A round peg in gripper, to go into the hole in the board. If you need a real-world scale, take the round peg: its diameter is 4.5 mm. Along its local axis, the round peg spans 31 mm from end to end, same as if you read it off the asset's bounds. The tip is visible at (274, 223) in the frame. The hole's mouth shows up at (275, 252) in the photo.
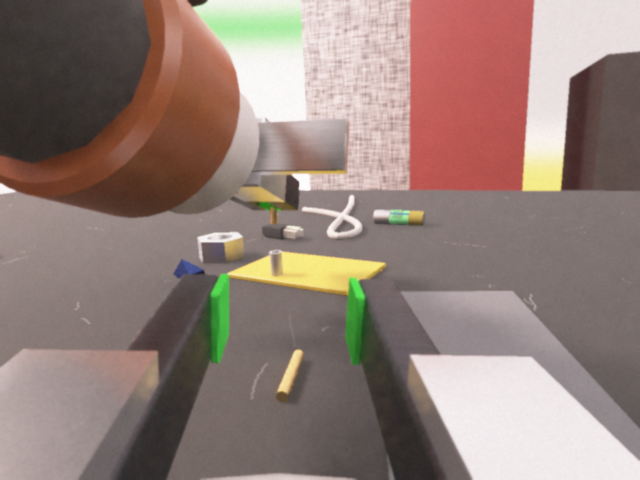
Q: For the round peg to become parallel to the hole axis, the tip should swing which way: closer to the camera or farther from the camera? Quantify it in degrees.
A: Hard to tell from this view: somewhere between 25.0° closer and 10.0° farther. I'd look again from closer, or from another side.
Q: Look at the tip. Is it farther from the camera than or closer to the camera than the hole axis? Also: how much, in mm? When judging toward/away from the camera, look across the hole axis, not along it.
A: Hard to tell from this view: somewhere between 7.0 mm closer and 4.0 mm farther. A closer look or another angle would help.
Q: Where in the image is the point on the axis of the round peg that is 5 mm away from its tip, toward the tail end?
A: (273, 215)
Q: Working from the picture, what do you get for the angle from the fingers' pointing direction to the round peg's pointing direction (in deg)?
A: 70.1°
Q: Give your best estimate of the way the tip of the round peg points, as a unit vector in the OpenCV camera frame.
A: [0.03, 0.97, 0.23]
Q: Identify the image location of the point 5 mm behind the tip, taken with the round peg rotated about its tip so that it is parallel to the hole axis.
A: (273, 215)
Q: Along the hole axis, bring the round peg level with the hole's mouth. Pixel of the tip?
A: (276, 252)
